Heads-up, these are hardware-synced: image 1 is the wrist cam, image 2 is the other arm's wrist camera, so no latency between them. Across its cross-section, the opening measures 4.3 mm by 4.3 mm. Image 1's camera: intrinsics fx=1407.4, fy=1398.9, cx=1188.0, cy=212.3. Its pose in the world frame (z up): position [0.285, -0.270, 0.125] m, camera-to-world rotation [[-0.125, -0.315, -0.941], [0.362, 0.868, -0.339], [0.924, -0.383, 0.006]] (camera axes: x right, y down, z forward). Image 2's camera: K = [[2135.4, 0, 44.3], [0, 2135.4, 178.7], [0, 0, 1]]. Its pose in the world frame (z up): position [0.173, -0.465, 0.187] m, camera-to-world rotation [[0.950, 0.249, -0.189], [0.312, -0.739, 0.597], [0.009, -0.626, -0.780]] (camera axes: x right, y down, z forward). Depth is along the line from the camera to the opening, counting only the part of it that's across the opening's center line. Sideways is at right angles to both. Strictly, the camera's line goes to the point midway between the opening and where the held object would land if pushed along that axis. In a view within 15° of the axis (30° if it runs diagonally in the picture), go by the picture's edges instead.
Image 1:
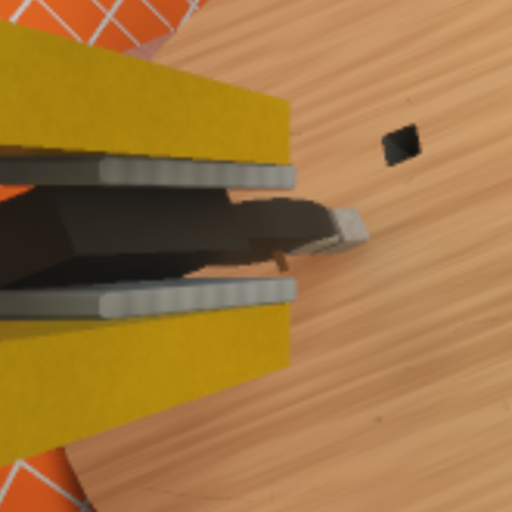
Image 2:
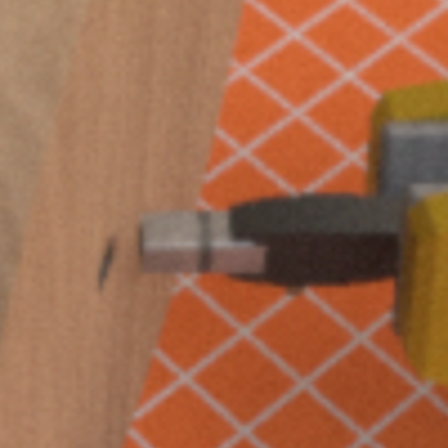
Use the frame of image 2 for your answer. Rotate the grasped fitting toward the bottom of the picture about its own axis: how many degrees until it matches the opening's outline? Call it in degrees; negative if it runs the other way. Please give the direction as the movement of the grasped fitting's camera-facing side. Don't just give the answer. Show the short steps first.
Across its leading end, its midline runs from (139, 224) to (142, 262)
Matched to the opening, that would run from (139, 224) to (142, 262)
So it's rolled about 0°
Answer: 0
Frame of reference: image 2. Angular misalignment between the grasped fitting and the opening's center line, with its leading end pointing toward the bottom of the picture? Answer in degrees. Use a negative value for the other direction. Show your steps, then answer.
Leading end at (141, 243)
20 mm back along its center line: (369, 239)
If it were straight, that would be at (365, 302)
The difference has a component of 62.7 px toward the top of the picture
At about 11.58 px/mm, that's 62.7 / 11.58 = 5.4 mm
Its tail end leans asin(5.4 / 20) = 16° that way, so its leading end points toward the bottom of the picture
Answer: +16
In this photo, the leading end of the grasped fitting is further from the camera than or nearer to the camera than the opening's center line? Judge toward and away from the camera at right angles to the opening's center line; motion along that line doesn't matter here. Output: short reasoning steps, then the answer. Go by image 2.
Image 2: leading end at (141, 243), opening at (106, 262)
Image 1: leading end at (347, 230), opening at (401, 145)
Let g be the gap along the axis, d the offset away from image 2's camera, and s the offset downward in image 2
s ≈ -2.3 mm
In image 2 it looks 2.5 mm out along the axis: 0.99 g + 0.15 d = 2.5
In image 1 it looks 11.1 mm across the axis (down is positive): 1.0 d - 0.07 s = 11.1
Solving: g = 0.9 mm, d = 10.9 mm
Answer: further
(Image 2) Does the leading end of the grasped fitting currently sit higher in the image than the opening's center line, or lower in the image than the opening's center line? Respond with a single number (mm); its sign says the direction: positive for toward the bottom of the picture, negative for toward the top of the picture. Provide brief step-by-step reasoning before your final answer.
Leading end at (141, 243), opening at (106, 262)
Gap along the axis ≈ 0.8 mm
Pushed straight in, it lands at (132, 240)
Its miss has a component of 27.4 px toward the top of the picture
Scale that way ≈ 11.82 px/mm
Offset = 27.4 / 11.82 = 2.3 mm
Answer: -2.3
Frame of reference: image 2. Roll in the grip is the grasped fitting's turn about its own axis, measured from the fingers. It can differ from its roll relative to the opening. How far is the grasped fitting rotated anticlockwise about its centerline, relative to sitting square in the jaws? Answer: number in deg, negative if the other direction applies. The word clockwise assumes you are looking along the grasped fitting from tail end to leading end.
+23
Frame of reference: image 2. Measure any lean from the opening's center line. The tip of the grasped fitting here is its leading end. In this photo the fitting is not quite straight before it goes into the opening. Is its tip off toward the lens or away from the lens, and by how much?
Toward the lens, 12°
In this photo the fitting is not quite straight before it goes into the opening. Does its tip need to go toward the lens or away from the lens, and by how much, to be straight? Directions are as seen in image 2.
Away from the lens, 12°
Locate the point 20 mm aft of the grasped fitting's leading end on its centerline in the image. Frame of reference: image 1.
(226, 233)
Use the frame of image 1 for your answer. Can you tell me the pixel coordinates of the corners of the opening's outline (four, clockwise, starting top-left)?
(380, 136), (415, 122), (422, 154), (387, 168)
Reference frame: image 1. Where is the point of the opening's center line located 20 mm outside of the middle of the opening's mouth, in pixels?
(273, 74)
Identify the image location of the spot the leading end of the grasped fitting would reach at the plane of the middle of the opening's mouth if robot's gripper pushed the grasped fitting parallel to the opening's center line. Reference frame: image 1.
(352, 232)
